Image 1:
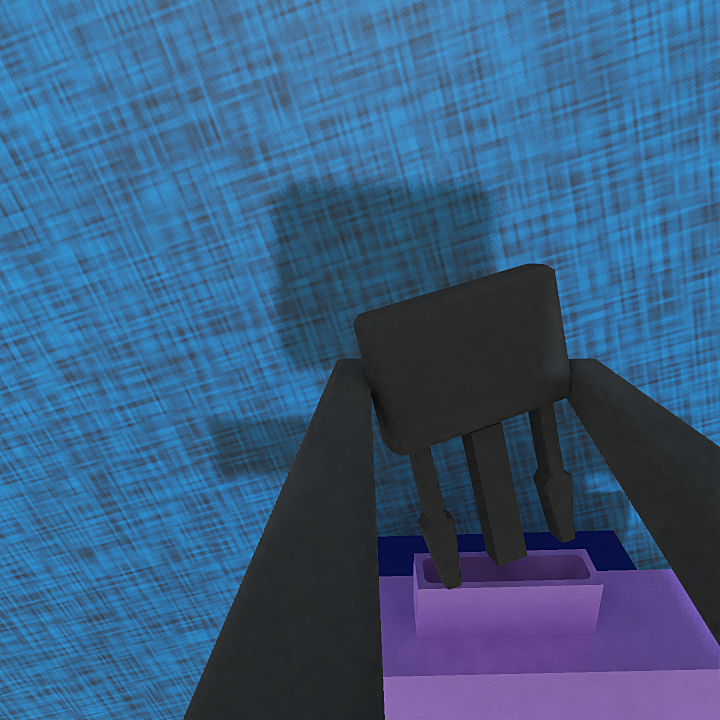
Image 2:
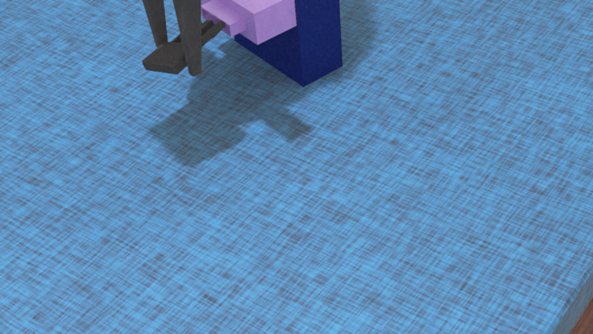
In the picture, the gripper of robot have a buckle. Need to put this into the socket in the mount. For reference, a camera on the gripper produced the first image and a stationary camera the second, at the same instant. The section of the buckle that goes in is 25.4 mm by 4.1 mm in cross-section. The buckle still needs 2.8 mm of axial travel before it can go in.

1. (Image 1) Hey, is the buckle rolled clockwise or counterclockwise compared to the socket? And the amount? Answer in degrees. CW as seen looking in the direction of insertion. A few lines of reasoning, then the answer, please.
Across its tip, its midline runs from (442, 582) to (568, 531)
Matched to the socket, that would run from (437, 570) to (578, 542)
So it's rolled about 16° counterclockwise
Final answer: 16 degrees counterclockwise
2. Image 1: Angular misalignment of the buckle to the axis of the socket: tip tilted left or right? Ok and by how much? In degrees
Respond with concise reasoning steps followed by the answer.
Tip at (507, 556)
30 mm back along its center line: (472, 385)
If it were straight, that would be at (522, 391)
The difference has a component of 51.1 px left
At about 7.16 px/mm, that's 51.1 / 7.16 = 7.1 mm
Its rear end leans asin(7.1 / 30) = 14° that way, so its tip points right
Final answer: 14 degrees right
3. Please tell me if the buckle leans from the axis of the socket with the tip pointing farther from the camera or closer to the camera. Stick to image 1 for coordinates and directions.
closer
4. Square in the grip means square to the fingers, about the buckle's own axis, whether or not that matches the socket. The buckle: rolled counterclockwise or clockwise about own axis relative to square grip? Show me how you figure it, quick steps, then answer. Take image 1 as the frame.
Across its tip, its midline runs from (442, 582) to (568, 531)
Square in the fingers, that would run from (437, 571) to (577, 541)
So it's rolled about 15° counterclockwise
Final answer: counterclockwise
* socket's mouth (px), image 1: (504, 568)
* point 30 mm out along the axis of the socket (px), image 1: (519, 407)
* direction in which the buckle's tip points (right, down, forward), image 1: [0.24, 0.93, 0.27]
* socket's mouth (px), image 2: (215, 21)
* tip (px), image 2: (211, 22)
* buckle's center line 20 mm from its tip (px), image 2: (188, 42)
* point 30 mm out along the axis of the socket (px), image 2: (172, 41)
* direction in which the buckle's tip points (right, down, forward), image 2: [0.61, -0.63, 0.47]
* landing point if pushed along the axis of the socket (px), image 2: (215, 20)
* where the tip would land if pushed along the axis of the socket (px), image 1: (505, 569)
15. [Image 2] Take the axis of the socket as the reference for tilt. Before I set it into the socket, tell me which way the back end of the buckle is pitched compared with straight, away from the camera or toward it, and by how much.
Toward the camera by 5°
